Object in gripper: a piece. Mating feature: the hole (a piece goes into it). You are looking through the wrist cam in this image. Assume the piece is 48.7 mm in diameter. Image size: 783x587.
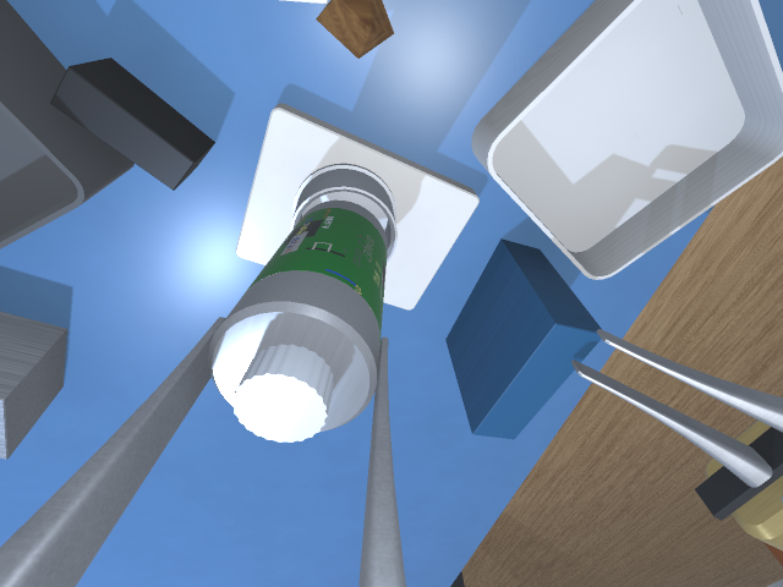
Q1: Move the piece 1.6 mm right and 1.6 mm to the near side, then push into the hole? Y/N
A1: No. Swing the piece's back end 7° right and 8° to the far side, pivoting on its leading end. Then make that move, and slide it straight in.
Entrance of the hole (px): [344, 237]
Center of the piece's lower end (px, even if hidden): [341, 245]
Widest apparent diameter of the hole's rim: 94 px
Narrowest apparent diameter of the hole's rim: 83 px
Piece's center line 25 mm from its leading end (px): [334, 264]
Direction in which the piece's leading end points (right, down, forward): [0.02, -0.48, 0.88]
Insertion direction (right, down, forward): [-0.08, -0.60, 0.80]
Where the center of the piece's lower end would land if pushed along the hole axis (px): [341, 240]
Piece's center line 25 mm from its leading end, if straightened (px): [340, 271]
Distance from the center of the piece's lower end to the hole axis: 2.3 mm
